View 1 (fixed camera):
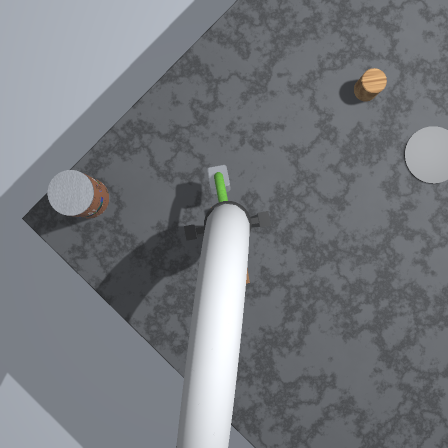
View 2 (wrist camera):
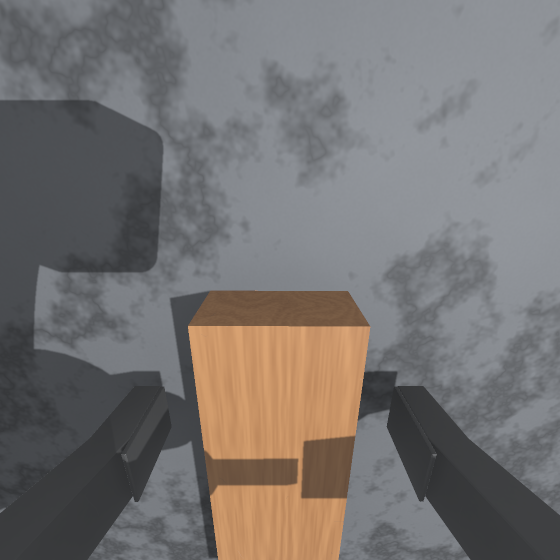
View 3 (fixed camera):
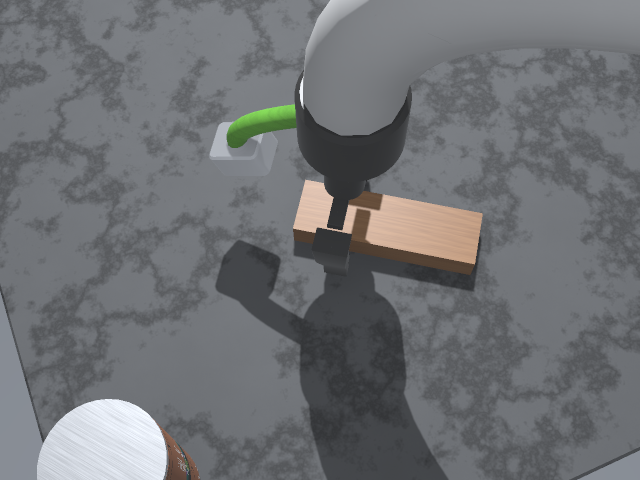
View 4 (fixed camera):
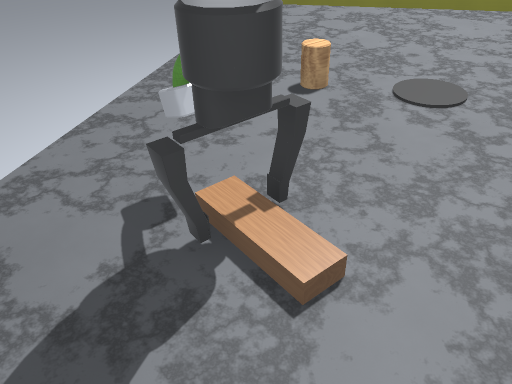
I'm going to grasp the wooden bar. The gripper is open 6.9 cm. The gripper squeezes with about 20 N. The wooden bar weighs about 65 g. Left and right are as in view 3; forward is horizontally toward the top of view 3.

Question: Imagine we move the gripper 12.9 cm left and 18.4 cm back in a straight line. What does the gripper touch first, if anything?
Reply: The wooden bar
